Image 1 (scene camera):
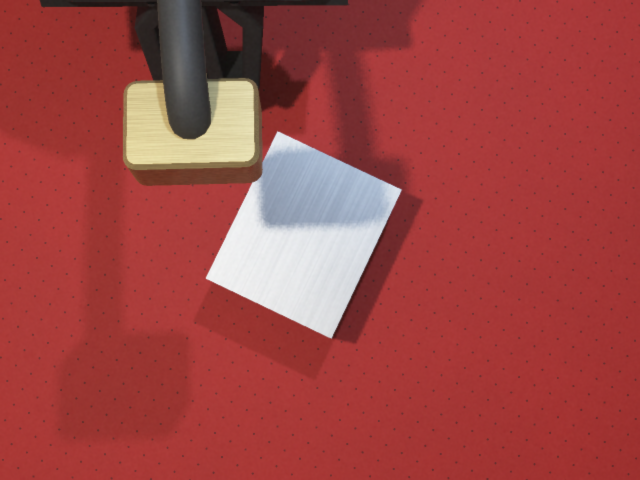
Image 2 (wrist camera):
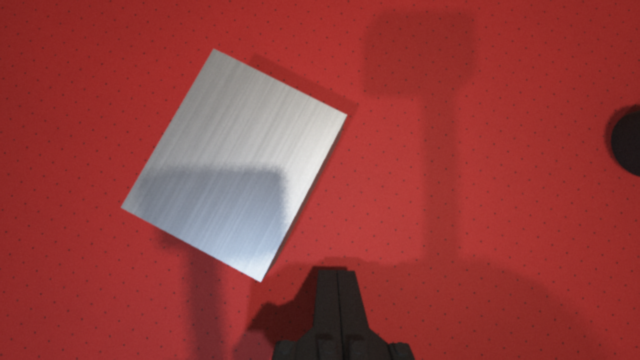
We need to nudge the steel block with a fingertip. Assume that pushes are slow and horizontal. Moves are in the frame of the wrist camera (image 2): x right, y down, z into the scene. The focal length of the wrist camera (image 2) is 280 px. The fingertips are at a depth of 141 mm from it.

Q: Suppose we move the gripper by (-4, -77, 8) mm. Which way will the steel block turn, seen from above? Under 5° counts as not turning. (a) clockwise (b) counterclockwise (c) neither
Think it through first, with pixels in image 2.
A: The push goes from (335, 283) to (326, 132).
In image 2, it goes mostly up.
The center of mass is at (247, 167). Projected to the push's height, it's at (253, 170).
The push's line passes right of the center of mass.
Pushing up, right of the center of mass, turns it counterclockwise.
Answer: b

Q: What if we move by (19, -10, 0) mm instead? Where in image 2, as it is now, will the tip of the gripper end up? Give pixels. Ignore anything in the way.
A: (374, 263)

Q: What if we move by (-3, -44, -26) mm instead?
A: (331, 199)

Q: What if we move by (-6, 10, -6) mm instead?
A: (324, 308)
